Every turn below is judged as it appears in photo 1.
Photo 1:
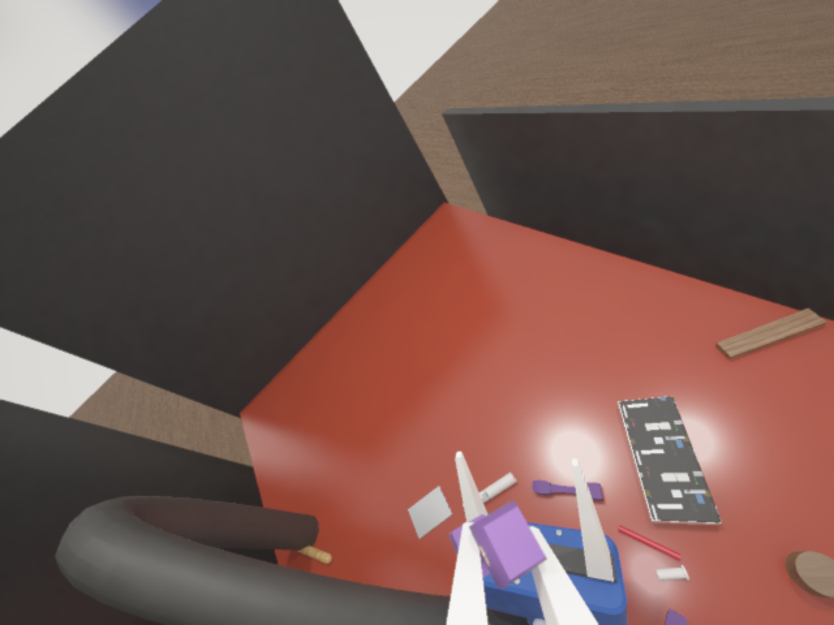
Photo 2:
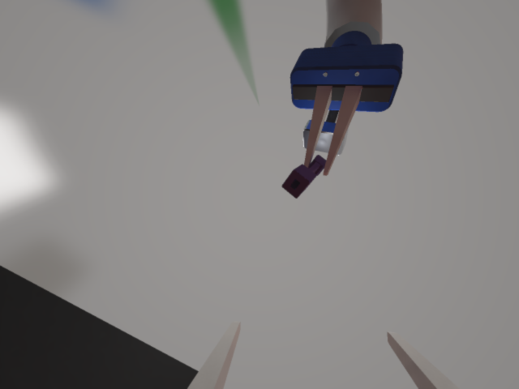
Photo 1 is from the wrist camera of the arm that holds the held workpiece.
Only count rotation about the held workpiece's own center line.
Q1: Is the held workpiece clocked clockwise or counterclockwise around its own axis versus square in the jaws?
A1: Counterclockwise

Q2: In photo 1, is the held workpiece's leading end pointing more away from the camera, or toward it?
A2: Away
